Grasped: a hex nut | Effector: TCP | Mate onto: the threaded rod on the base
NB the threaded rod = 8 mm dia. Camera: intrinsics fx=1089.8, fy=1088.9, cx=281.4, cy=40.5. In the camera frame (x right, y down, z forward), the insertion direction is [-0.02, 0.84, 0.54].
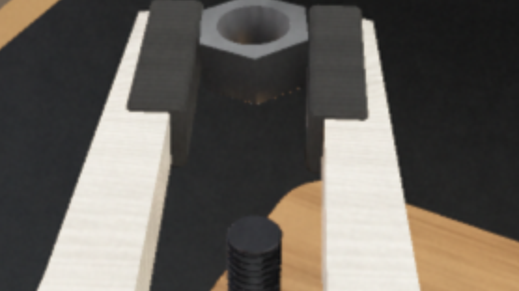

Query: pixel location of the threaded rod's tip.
[254, 233]
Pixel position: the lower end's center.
[255, 71]
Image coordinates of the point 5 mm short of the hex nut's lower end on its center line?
[254, 37]
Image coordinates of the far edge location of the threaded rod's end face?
[254, 214]
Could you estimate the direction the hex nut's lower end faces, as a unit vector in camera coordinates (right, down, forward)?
[0.02, 0.84, 0.54]
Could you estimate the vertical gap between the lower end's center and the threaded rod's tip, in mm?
28.2
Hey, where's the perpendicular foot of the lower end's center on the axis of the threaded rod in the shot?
[256, 66]
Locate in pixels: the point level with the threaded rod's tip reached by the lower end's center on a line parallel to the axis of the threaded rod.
[254, 238]
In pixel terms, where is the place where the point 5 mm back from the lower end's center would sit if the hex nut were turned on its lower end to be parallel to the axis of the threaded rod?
[255, 37]
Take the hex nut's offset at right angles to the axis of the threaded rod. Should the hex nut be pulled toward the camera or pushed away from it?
pushed
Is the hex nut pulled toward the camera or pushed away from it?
pulled
